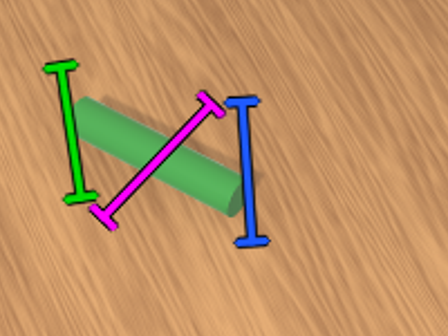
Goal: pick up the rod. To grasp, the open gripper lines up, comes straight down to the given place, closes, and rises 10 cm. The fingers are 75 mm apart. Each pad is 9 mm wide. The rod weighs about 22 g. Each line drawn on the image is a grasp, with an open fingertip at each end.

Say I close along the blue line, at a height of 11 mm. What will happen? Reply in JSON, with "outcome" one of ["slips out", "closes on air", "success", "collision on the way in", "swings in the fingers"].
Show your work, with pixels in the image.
Open fingertips: (242, 101) and (252, 241)
Way in: clear.
The fingers overlap it by 8 mm from their tips.
They meet a corner or a slope.
That's too steep for friction to hold.
Answer: {"outcome": "slips out"}
